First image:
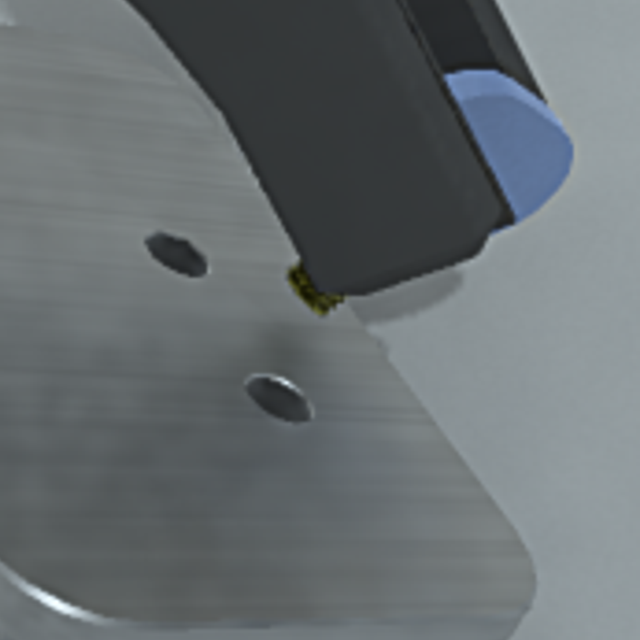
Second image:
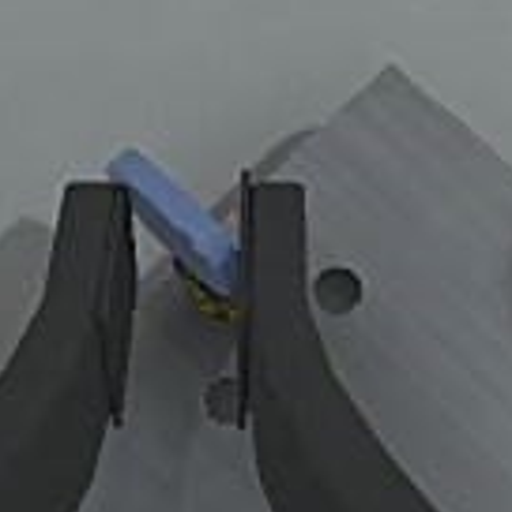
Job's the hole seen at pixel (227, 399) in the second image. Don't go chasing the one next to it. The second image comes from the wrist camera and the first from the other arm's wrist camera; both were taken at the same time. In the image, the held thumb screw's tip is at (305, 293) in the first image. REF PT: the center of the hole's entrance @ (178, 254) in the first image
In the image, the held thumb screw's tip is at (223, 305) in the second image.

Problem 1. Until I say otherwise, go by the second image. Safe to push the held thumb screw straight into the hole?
Not yet. Swing the held thumb screw's rear end 9° right and 20° down in the image, pivoting on its tip. Shift the held thumb screw 10.3 mm down in the image. Then guide it straight in.
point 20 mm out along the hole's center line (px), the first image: (290, 52)
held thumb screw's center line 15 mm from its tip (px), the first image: (447, 175)
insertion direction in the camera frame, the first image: [-0.49, 0.78, 0.38]
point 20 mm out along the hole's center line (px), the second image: (200, 382)
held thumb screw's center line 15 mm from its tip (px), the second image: (183, 235)
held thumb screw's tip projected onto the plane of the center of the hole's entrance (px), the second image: (226, 309)
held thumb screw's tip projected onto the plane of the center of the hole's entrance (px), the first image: (291, 317)
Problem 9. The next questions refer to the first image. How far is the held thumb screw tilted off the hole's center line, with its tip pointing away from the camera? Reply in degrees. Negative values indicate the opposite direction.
-9
